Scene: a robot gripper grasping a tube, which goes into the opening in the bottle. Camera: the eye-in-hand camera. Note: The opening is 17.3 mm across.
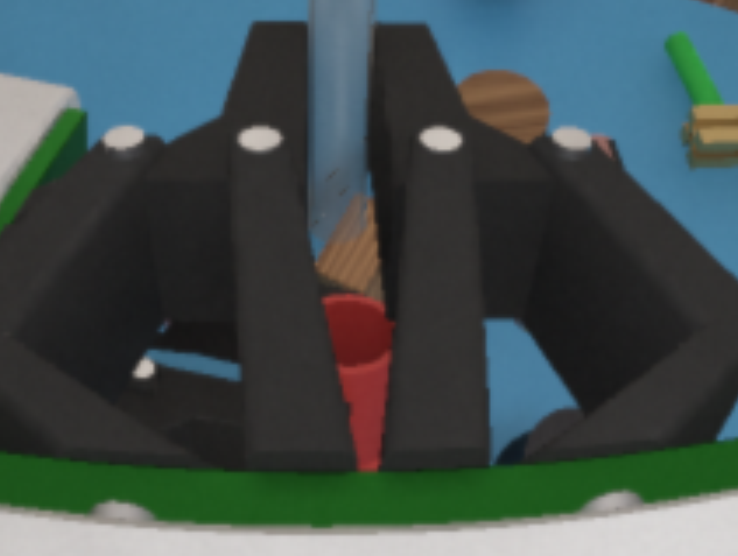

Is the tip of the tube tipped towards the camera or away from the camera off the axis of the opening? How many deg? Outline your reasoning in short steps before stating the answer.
If it were straight, the tube would be seen about 51° from end-on
It's seen about 51° from end-on
Its rear end leans 51 - 51 = 0°
Answer: 0°
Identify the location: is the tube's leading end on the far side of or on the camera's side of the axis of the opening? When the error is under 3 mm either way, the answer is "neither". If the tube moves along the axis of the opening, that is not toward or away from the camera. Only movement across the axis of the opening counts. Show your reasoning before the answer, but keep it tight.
Tip at [336, 224], opening at [348, 332]
Gap along the axis ≈ 26.3 mm
Pushed straight in, it lands at [333, 333]
Its miss has a component of 1.4 px towards the camera
Scale that way ≈ 3.84 px/mm
Offset = 1.4 / 3.84 = 0.4 mm
Answer: neither
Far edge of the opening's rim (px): [349, 300]
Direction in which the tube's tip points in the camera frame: [0.00, 0.88, 0.48]
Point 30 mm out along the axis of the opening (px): [354, 205]
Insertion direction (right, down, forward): [0.00, 0.87, 0.49]
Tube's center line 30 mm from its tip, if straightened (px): [340, 63]
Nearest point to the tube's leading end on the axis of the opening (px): [353, 223]
